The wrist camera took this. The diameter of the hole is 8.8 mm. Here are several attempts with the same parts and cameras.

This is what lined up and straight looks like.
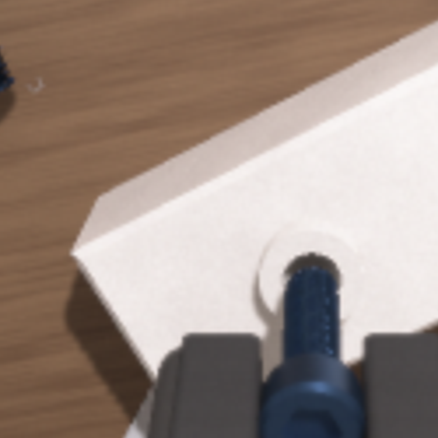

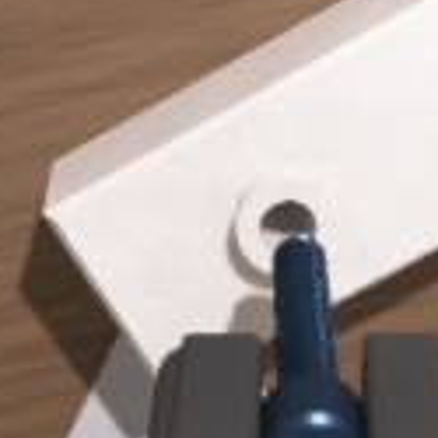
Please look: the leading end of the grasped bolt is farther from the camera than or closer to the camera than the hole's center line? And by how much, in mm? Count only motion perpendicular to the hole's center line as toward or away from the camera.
0 mm
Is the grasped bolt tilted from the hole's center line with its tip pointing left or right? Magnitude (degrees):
8° right
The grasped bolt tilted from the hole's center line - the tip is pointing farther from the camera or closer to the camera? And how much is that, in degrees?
11° closer
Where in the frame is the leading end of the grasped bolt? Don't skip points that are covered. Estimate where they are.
(299, 257)
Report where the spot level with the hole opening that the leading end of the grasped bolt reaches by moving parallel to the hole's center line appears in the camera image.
(289, 229)
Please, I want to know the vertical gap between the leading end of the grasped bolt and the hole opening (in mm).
12

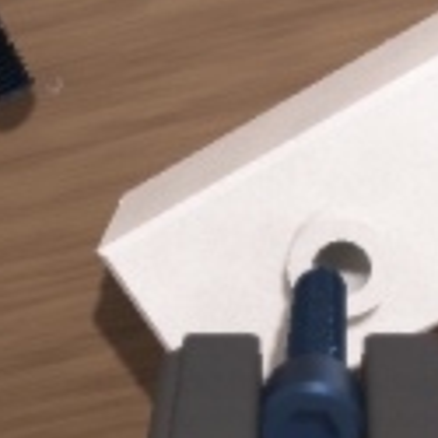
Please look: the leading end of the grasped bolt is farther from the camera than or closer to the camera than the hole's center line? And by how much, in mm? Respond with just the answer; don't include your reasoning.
2 mm farther
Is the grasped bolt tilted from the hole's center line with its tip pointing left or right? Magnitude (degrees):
2° right
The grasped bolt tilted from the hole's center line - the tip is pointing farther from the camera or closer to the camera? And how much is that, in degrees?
0°
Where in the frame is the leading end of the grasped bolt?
(320, 290)
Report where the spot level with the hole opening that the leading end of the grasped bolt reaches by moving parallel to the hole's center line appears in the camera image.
(320, 284)
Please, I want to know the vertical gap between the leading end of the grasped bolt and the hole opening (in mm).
2

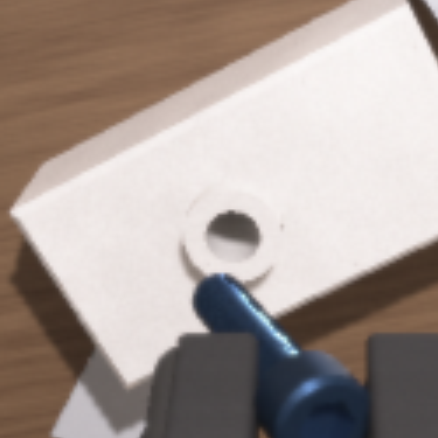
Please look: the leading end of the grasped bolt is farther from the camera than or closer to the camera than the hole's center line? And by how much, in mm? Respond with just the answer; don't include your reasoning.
2 mm farther
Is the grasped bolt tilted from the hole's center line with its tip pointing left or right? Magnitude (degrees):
21° left
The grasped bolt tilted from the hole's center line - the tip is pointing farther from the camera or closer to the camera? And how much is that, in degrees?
5° farther
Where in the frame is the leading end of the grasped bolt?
(217, 297)
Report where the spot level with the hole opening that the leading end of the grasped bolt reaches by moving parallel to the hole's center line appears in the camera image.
(226, 247)
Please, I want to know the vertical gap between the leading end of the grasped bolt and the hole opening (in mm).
20

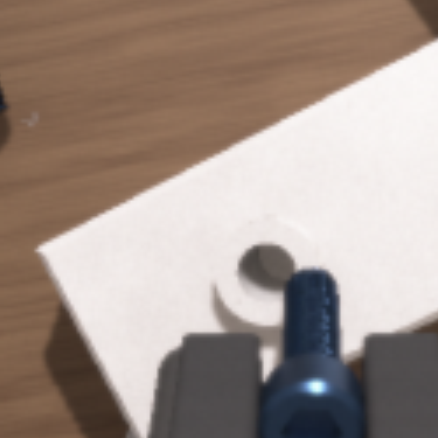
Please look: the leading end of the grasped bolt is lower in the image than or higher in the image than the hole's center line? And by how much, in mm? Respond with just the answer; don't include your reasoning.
2 mm lower
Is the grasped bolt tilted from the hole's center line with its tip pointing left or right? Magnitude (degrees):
5° left
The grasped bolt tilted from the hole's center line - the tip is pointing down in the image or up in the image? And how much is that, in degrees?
14° up
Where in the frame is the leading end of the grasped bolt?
(311, 291)
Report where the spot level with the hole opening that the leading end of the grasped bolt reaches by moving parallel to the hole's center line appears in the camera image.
(312, 290)
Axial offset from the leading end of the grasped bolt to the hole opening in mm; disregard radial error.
Can't tell exactly from nearly end-on: probably 0 to 15 mm. A look from the side would help.

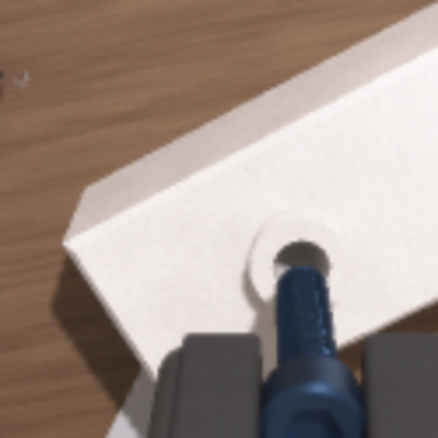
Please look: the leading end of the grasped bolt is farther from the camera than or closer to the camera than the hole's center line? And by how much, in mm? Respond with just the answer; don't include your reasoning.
0 mm
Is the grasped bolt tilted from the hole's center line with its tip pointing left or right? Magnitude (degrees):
0°
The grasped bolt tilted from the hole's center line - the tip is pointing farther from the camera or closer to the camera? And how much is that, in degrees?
0°
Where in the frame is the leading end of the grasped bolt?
(301, 289)
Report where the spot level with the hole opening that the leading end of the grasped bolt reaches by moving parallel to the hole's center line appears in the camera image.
(300, 267)
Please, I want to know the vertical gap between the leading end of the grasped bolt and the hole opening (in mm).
9

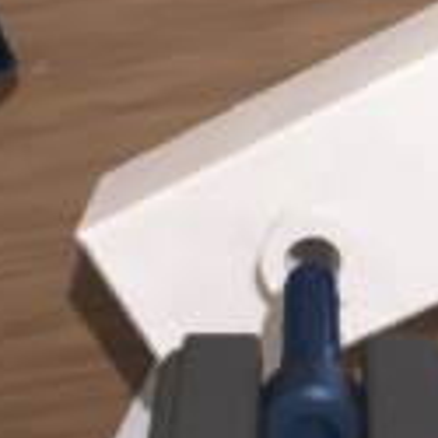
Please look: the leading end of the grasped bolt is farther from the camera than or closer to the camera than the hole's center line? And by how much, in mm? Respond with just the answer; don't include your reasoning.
0 mm
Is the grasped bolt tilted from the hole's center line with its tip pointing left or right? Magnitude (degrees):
0°
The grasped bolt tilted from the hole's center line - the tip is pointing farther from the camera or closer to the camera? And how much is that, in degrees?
0°
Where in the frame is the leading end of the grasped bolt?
(311, 284)
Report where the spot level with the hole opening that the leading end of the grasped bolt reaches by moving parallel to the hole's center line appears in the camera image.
(311, 264)
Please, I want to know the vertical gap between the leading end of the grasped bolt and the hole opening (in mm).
7
